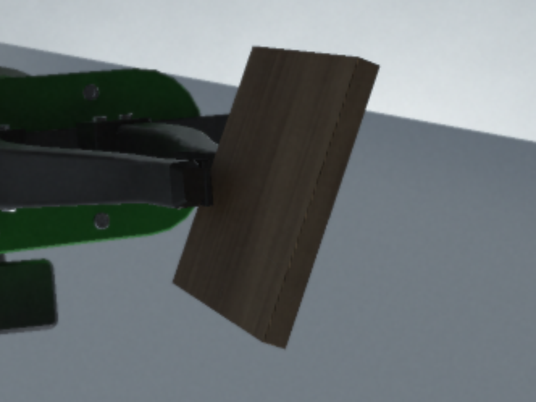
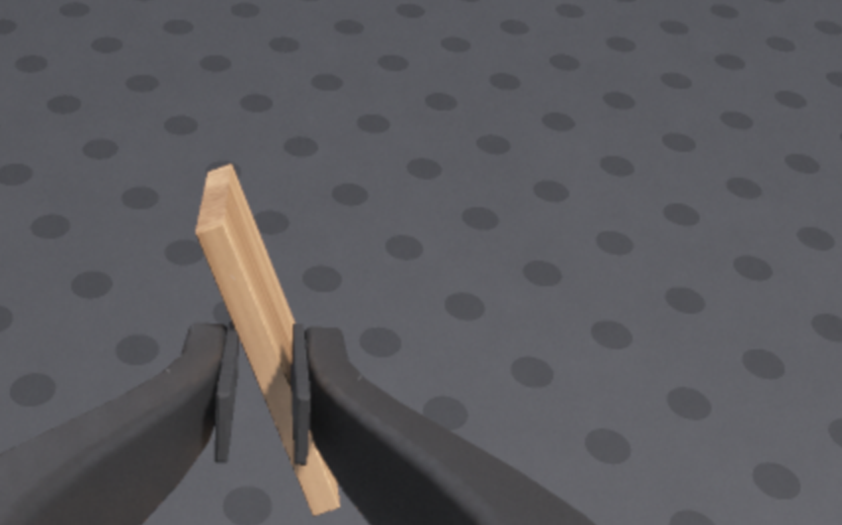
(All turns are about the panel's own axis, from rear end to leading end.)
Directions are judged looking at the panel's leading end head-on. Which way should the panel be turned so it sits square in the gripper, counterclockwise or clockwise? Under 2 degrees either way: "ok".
counterclockwise
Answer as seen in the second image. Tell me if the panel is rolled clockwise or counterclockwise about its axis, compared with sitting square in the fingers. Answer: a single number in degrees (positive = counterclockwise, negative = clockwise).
23
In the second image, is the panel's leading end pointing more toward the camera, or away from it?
away
